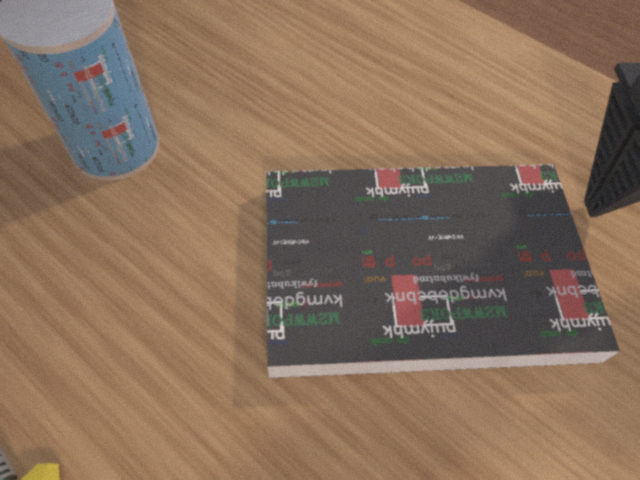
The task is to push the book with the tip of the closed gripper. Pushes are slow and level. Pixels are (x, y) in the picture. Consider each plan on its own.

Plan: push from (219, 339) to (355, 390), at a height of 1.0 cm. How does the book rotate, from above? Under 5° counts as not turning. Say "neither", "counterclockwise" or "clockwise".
counterclockwise

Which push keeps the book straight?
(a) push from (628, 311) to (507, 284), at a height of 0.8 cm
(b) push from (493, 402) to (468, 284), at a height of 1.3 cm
(a)

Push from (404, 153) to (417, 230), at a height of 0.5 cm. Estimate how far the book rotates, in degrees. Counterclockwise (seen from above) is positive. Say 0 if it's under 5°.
0

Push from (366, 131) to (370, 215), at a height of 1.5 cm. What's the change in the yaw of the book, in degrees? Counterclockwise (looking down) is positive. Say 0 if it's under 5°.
12

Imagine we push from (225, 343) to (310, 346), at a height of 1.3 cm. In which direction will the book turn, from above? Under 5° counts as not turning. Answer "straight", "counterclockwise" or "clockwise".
counterclockwise

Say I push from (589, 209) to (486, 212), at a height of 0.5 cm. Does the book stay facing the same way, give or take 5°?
No

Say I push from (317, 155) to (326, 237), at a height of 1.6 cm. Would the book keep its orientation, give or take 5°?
No
